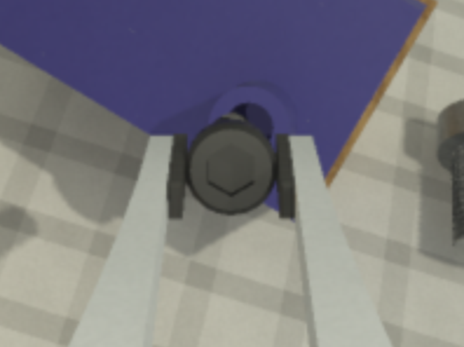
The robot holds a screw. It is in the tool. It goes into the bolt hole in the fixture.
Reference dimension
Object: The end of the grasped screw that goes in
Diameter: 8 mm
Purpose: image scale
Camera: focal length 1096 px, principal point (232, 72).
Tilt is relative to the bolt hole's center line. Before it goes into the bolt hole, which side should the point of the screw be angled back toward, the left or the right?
It should be angled back toward the right.

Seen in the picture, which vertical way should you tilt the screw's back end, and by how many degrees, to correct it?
Down, 2°

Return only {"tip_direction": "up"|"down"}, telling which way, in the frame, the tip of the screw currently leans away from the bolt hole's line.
{"tip_direction": "down"}

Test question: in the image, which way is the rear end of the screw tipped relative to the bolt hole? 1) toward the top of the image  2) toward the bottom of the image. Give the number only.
1

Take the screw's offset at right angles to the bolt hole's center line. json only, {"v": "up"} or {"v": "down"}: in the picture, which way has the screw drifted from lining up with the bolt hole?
{"v": "up"}

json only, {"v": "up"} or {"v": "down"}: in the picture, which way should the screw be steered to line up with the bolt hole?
{"v": "down"}

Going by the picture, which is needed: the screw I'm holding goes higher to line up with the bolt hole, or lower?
lower
